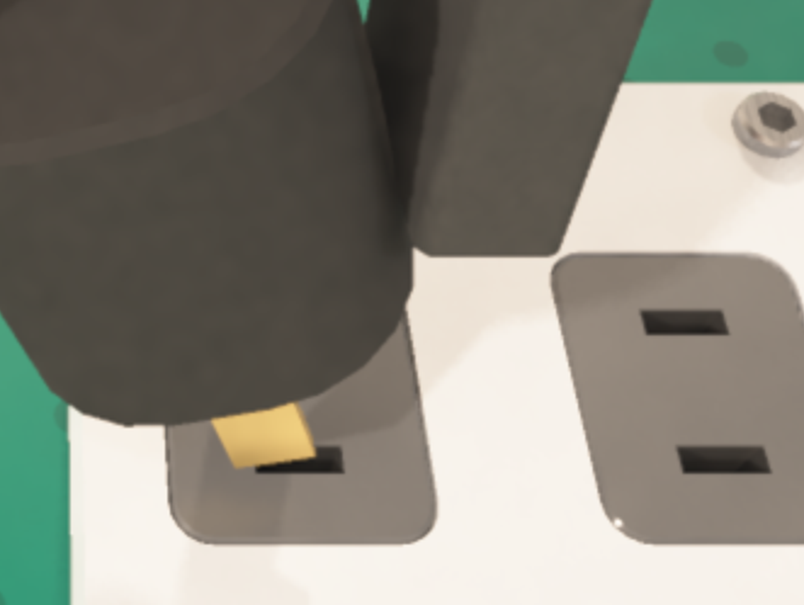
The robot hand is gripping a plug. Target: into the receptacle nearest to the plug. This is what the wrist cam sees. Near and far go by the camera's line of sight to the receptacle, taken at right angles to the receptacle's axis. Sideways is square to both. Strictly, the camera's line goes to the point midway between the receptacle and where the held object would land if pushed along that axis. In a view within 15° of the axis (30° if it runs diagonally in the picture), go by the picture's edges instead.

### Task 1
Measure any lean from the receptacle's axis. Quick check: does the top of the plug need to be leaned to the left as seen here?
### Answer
No.
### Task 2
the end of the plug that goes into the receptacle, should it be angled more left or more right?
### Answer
left
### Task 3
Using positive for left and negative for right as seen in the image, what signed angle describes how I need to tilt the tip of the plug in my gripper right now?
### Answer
21.3°
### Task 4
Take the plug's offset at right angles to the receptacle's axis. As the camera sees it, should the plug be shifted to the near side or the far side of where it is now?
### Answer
the far side
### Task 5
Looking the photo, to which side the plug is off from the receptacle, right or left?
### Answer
Left
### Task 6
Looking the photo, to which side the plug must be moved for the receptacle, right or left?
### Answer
Right
